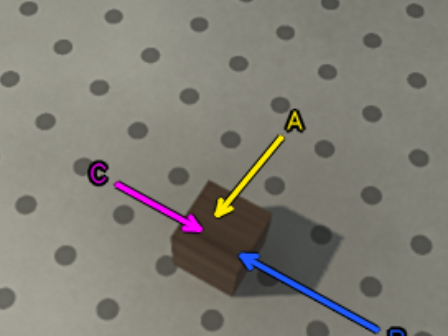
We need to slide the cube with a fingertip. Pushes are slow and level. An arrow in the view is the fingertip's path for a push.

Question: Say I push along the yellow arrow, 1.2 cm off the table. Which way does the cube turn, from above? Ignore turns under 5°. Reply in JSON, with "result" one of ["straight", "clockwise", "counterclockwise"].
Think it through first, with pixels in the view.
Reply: The push goes from (280, 138) to (217, 214).
In the view, it goes mostly down.
The center of mass is at (220, 240).
The push's line passes left of the center of mass.
Pushing down, left of the center of mass, turns it counterclockwise.
Answer: {"result": "counterclockwise"}
